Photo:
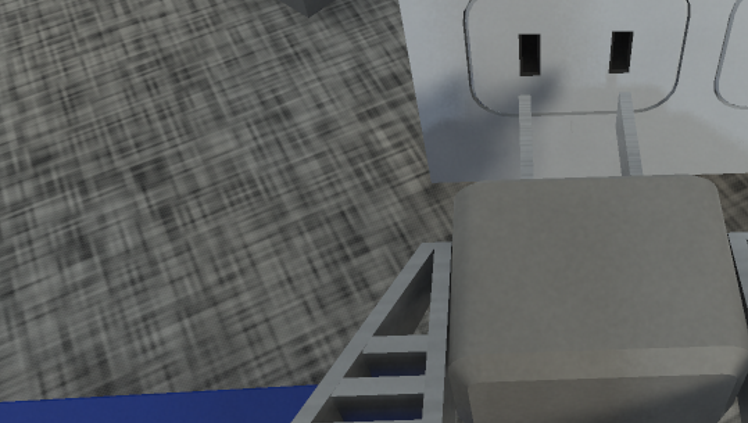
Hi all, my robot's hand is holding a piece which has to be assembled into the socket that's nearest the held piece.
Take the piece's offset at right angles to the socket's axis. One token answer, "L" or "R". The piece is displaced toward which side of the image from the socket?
L
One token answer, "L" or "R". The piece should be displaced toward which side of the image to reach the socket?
R
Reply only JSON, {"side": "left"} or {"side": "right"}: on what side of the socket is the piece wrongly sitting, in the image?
{"side": "left"}
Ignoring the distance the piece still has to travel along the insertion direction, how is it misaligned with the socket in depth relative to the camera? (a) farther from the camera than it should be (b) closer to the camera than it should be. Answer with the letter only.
b
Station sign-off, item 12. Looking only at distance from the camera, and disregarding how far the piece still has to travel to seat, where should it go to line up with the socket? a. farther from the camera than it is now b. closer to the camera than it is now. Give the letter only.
a
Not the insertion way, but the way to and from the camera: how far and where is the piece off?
1 mm too close to the camera
